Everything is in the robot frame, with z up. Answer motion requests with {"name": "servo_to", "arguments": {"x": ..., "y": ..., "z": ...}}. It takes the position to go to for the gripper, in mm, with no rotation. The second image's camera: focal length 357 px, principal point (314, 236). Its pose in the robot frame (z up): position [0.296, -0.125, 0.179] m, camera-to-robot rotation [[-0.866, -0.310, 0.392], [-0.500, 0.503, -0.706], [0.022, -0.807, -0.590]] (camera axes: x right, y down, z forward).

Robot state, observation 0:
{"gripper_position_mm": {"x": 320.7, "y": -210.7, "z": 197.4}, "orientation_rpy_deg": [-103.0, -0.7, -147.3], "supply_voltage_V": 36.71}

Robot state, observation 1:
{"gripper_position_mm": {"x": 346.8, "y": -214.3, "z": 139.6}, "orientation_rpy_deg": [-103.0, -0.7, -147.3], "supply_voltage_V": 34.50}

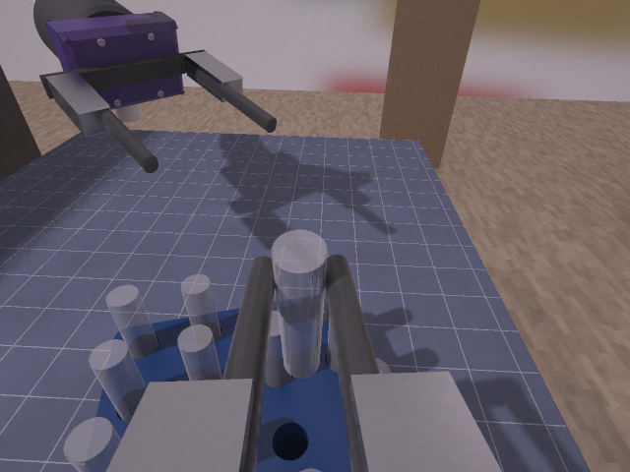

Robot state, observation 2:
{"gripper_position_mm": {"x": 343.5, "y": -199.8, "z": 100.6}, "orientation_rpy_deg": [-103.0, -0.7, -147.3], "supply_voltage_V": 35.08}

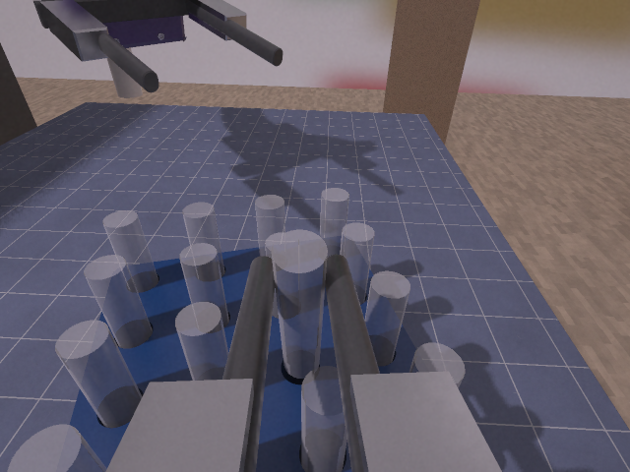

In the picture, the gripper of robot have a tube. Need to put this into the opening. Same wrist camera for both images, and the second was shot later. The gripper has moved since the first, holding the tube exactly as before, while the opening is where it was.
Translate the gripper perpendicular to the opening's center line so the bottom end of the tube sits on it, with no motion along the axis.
{"name": "servo_to", "arguments": {"x": 344.0, "y": -199.5, "z": 100.6}}
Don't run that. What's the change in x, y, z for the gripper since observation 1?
{"x": -3.3, "y": 14.5, "z": -39.0}
